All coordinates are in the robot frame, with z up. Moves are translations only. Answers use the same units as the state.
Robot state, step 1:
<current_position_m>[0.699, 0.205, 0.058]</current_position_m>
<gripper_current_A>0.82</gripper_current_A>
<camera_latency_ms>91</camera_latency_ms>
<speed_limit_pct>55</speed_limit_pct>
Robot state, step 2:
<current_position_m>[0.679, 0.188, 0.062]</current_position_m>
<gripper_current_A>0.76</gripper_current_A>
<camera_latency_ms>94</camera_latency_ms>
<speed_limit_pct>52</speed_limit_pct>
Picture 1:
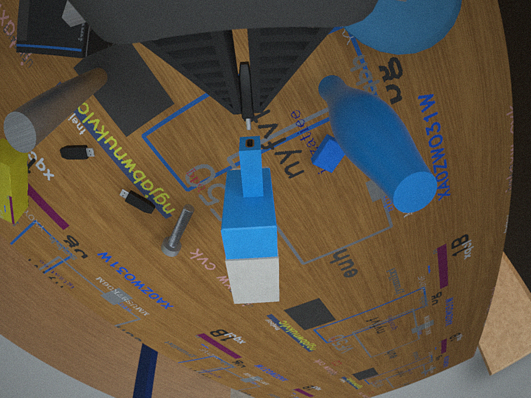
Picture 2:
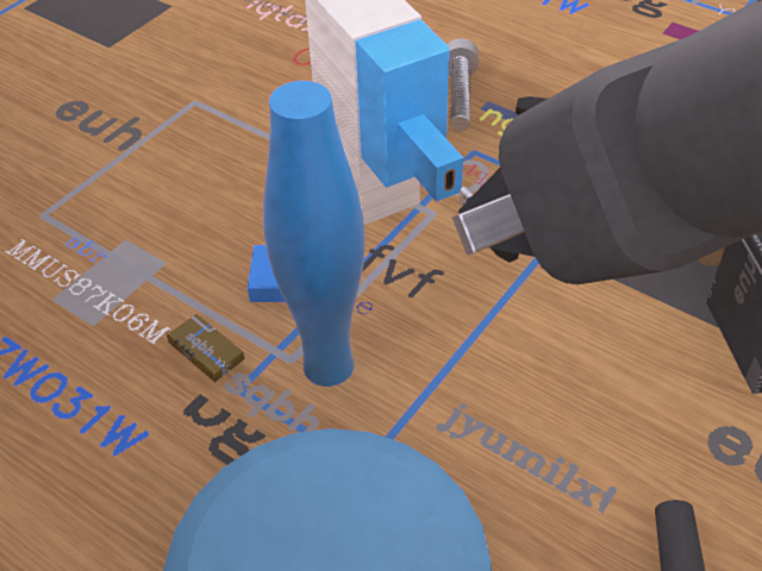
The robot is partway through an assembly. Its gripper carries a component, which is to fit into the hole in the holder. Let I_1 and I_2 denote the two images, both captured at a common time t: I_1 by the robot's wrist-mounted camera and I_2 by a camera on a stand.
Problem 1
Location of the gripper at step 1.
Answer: [0.699, 0.205, 0.058]
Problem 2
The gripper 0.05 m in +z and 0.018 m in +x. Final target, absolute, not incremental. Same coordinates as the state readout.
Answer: [0.697, 0.188, 0.112]
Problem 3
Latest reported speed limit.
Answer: 52%
